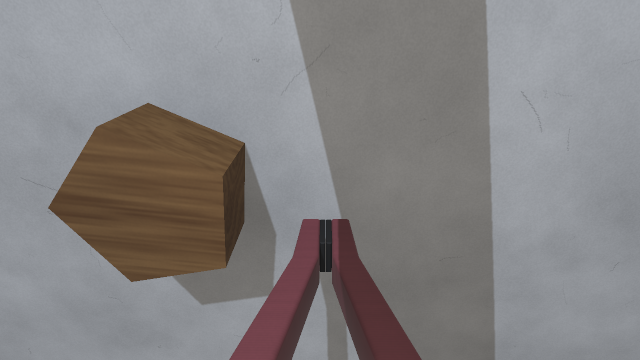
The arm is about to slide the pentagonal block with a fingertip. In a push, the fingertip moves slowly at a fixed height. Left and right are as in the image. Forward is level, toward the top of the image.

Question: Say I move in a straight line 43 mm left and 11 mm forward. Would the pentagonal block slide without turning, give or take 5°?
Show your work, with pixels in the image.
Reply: The push goes from [325, 233] to [217, 208].
In the image, it goes mostly left.
The center of mass is at [166, 195].
The push's line passes through the center of mass.
Pushing left, through the center of mass, slides it with almost no turn.
Answer: Yes.
